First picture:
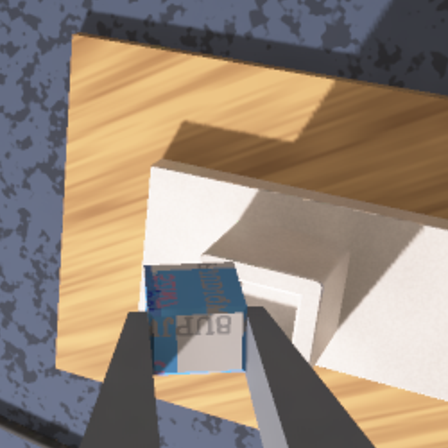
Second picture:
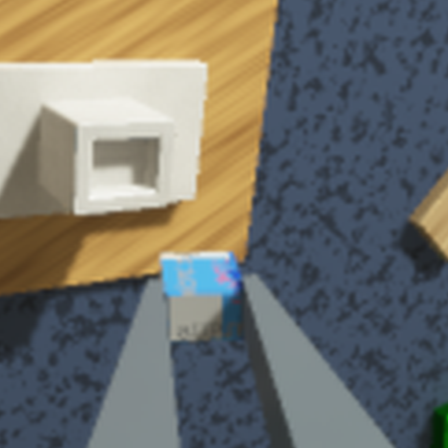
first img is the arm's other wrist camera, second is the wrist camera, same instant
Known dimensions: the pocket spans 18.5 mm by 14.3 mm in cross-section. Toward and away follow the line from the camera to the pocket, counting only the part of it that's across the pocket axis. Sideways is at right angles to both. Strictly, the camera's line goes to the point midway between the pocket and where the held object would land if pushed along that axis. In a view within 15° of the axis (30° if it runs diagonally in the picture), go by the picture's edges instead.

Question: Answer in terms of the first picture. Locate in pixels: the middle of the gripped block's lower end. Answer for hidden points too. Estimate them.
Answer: (188, 292)

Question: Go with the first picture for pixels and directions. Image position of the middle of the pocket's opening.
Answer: (253, 316)

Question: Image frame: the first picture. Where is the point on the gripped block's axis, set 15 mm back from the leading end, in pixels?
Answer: (195, 327)

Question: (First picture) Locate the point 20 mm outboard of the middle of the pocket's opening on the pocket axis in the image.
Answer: (223, 352)

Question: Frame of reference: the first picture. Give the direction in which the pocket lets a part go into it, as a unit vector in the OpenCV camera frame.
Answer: [0.41, -0.36, 0.84]

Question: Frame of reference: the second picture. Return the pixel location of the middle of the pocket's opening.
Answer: (125, 167)

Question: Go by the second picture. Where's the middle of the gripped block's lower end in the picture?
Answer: (197, 275)

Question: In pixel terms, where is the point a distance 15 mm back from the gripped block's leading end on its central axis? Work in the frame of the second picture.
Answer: (202, 304)

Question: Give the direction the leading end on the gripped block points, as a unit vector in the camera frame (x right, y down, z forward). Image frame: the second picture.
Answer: [-0.03, -0.41, 0.91]

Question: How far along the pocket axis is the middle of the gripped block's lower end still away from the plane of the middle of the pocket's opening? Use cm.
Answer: 3.3 cm

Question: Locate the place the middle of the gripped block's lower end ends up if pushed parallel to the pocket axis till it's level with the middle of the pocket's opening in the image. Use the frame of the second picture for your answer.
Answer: (136, 229)

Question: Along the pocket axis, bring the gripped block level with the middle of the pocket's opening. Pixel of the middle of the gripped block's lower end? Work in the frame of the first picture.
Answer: (244, 238)

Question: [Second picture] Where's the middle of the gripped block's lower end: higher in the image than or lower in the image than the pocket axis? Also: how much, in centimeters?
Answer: 1.2 cm lower

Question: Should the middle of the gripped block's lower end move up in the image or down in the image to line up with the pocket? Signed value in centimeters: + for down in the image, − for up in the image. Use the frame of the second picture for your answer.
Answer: -1.2

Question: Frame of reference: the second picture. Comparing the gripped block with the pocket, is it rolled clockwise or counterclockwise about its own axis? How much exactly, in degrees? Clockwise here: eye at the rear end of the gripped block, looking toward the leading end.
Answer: 6.5° counterclockwise

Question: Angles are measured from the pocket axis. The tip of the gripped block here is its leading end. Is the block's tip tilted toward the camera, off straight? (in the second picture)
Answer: No.

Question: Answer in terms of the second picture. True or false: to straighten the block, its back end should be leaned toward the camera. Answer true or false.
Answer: false

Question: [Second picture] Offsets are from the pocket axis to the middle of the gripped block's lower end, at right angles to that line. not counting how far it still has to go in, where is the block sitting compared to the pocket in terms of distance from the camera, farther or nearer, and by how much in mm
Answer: farther, 14 mm

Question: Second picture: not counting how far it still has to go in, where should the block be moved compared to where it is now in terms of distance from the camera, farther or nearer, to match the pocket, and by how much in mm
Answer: nearer, 14 mm

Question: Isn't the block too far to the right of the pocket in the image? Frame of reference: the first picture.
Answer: No

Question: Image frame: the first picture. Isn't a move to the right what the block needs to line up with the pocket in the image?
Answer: Yes
